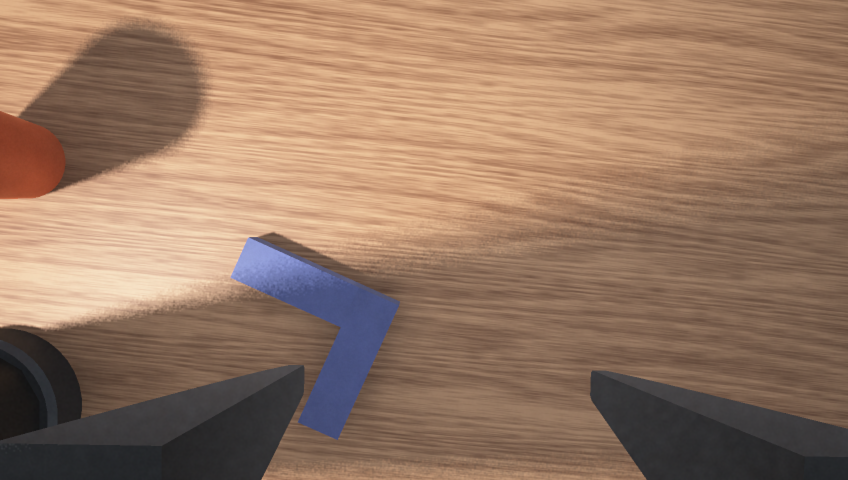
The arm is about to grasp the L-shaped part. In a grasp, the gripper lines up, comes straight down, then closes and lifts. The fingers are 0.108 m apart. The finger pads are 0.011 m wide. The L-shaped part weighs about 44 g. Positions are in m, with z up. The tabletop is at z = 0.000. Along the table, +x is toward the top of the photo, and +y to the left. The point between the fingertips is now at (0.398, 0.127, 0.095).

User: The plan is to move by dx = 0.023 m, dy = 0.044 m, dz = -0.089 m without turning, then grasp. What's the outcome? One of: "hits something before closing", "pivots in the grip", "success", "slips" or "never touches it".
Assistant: hits something before closing

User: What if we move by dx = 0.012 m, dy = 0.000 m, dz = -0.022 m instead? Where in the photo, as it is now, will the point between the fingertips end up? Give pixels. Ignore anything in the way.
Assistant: (444, 336)

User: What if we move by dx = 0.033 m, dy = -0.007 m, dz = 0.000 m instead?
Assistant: (468, 294)

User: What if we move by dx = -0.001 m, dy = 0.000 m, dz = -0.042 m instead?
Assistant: (442, 351)

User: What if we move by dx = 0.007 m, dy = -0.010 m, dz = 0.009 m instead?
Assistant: (478, 371)

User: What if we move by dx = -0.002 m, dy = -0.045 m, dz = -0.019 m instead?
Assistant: (550, 368)

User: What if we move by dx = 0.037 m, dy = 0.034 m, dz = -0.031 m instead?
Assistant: (366, 273)

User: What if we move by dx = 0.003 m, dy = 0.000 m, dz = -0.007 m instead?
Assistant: (446, 369)

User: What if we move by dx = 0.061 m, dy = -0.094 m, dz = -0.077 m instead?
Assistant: (608, 221)
